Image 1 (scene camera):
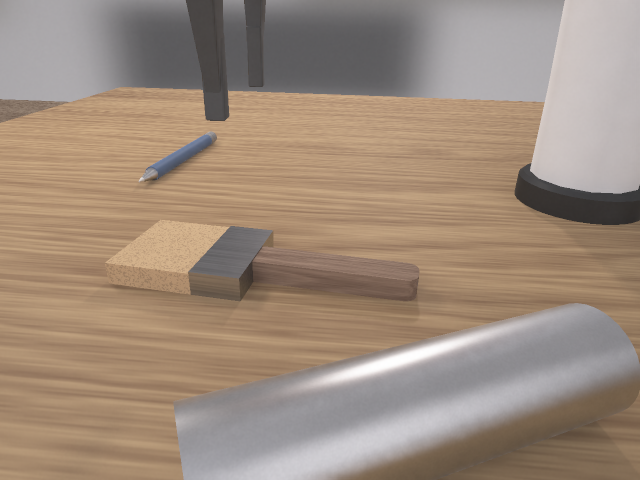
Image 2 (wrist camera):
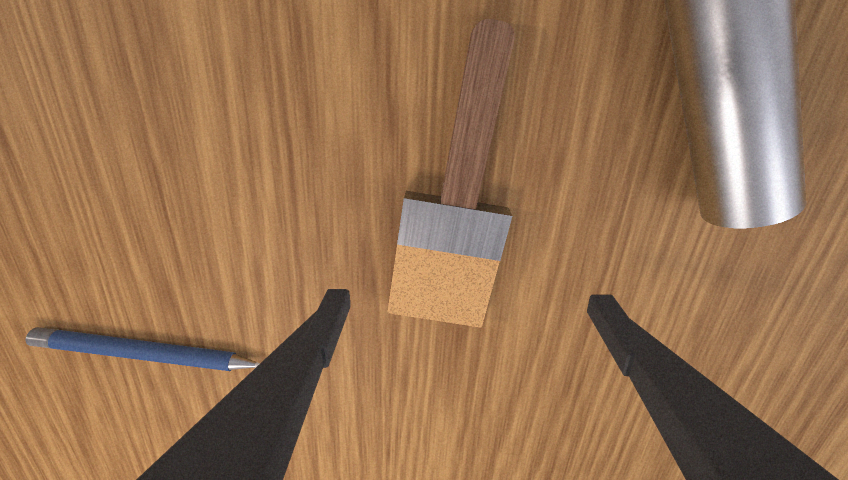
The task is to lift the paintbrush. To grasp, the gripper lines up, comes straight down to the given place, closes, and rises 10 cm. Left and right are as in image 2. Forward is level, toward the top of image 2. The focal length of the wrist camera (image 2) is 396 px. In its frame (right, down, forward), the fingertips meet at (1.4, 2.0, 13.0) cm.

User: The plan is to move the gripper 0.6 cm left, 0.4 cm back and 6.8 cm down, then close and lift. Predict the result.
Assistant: The fingers miss it, and close on air.
